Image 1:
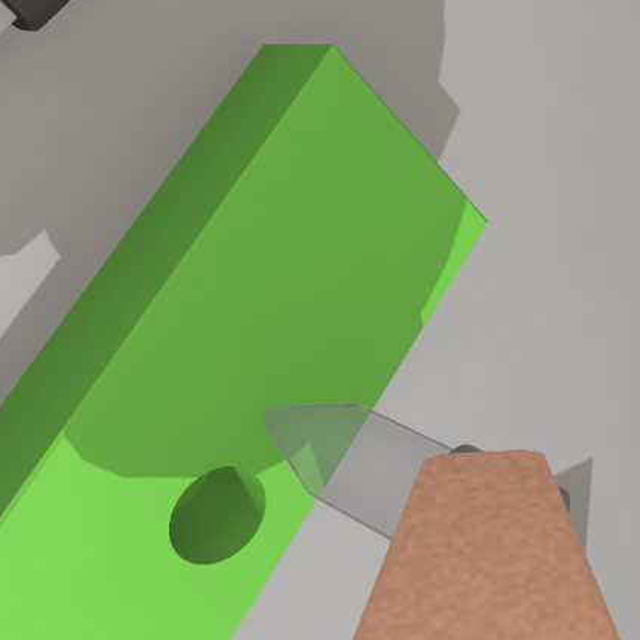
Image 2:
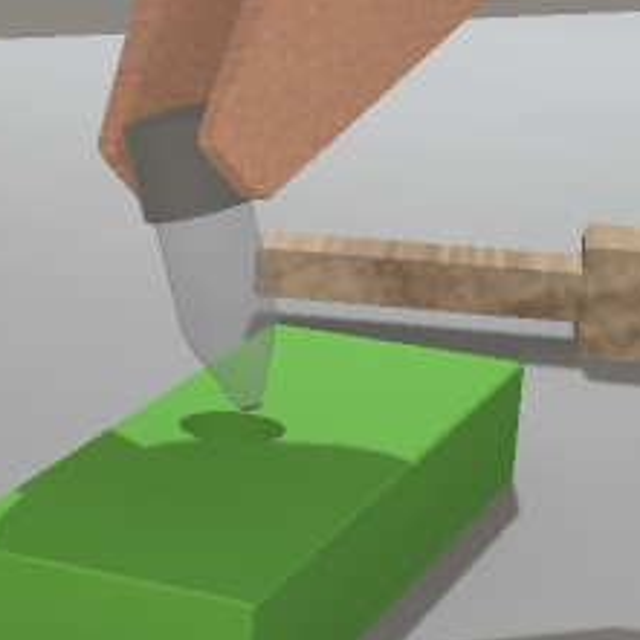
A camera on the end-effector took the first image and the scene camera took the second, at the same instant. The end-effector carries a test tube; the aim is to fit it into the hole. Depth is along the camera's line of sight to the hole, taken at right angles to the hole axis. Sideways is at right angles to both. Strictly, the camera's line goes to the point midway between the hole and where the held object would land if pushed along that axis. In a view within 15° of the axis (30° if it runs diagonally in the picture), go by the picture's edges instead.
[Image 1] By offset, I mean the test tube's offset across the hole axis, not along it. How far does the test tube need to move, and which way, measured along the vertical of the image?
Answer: 14 mm toward the bottom
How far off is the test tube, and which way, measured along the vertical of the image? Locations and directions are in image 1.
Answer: 14 mm toward the top
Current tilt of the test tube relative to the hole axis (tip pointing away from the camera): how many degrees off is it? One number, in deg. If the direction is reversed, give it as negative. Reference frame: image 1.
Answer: -16
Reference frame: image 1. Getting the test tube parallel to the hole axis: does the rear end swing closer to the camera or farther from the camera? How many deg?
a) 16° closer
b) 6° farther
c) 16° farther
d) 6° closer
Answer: a
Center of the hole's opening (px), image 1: (219, 515)
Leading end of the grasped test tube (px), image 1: (271, 416)
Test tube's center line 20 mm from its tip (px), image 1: (394, 479)
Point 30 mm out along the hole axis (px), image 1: (344, 621)
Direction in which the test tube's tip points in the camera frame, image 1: [-0.83, -0.33, 0.45]
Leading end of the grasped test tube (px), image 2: (250, 408)
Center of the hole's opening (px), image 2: (232, 427)
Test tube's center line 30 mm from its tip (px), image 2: (196, 185)
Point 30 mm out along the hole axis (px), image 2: (246, 213)
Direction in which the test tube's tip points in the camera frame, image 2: [0.25, 0.95, 0.19]
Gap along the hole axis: 8 mm
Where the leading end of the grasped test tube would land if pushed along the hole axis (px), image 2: (246, 466)
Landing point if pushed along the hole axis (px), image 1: (240, 397)
